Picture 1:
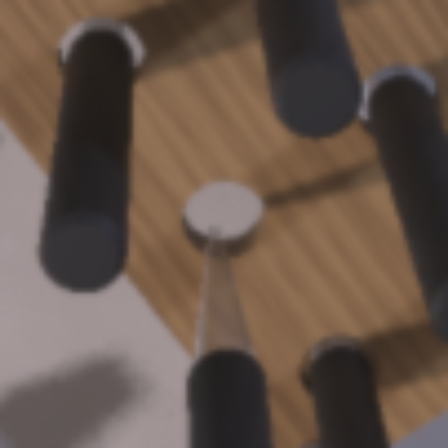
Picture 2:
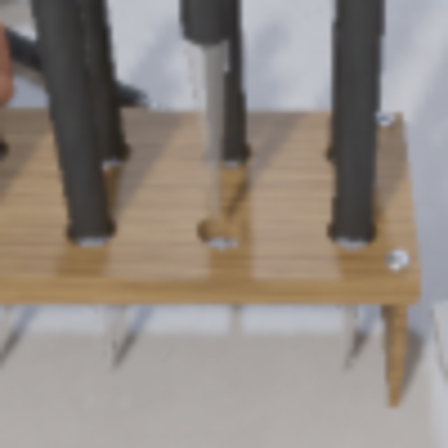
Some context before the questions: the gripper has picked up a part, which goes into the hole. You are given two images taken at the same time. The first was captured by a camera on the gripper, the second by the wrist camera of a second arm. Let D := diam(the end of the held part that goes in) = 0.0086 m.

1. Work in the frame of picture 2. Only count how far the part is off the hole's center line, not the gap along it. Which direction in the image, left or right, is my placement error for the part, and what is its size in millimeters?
Left, 1 mm
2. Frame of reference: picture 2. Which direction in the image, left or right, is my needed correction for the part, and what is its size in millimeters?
Right, 1 mm
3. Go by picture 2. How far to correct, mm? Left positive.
-1 mm
